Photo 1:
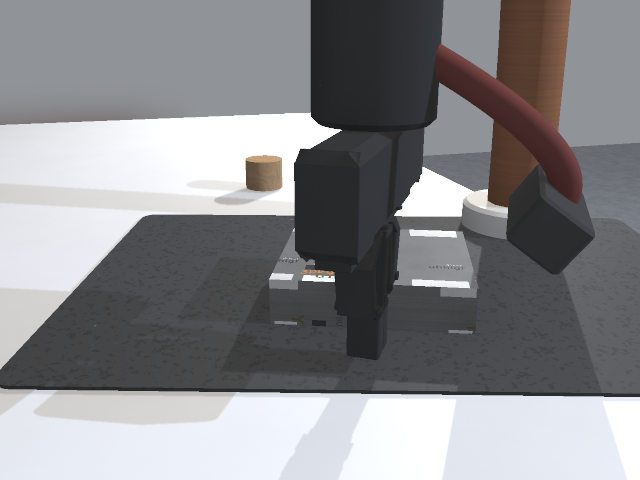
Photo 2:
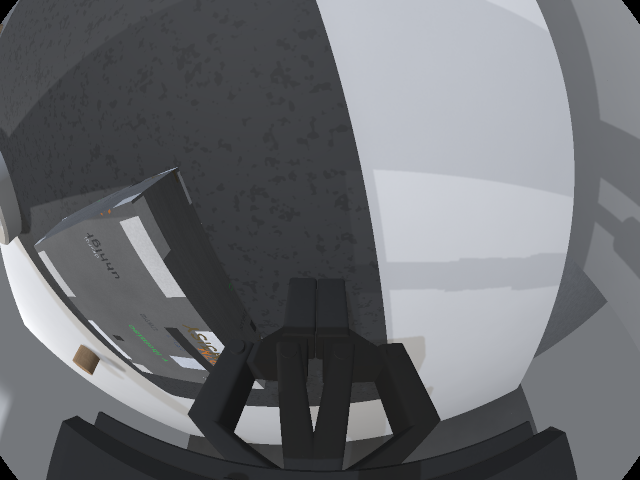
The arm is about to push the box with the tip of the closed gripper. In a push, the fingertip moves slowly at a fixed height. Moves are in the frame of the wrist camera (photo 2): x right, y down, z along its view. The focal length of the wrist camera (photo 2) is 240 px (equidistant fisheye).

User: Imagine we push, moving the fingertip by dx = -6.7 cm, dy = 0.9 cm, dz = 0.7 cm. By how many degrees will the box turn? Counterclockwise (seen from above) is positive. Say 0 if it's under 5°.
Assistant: 0

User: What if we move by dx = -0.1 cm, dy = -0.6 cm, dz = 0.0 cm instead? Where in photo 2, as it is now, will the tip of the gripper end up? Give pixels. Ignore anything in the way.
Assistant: (314, 276)
